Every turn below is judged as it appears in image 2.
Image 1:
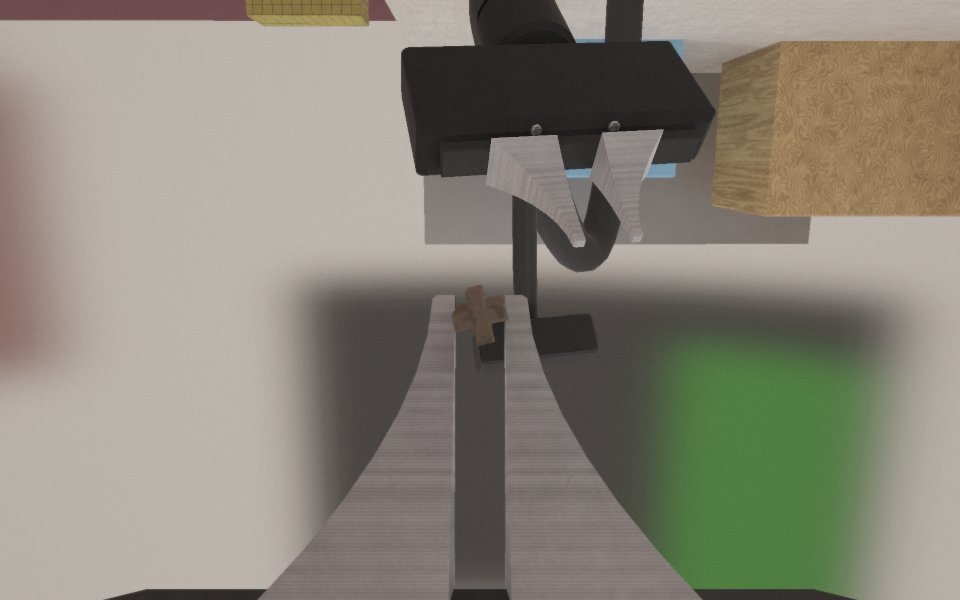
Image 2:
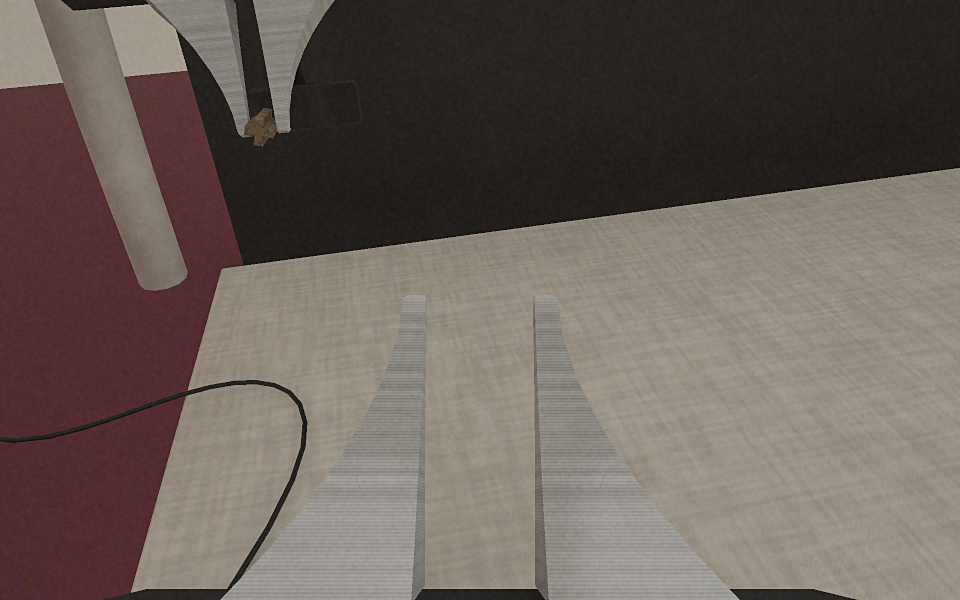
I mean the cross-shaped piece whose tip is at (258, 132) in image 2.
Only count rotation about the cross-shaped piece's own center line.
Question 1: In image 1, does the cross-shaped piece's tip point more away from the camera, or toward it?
Away

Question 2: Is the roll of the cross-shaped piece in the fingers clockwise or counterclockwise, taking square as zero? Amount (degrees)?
13.9 deg clockwise

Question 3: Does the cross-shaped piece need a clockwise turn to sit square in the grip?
No
